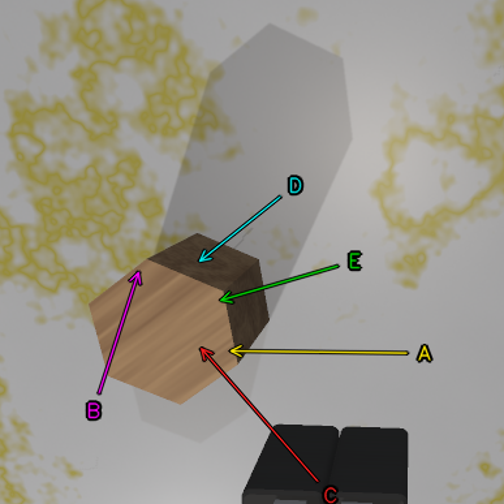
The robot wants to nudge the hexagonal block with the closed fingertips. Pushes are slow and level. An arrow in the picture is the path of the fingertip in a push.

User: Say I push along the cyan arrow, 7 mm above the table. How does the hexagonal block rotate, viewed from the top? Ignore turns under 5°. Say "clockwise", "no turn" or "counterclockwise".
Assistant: counterclockwise
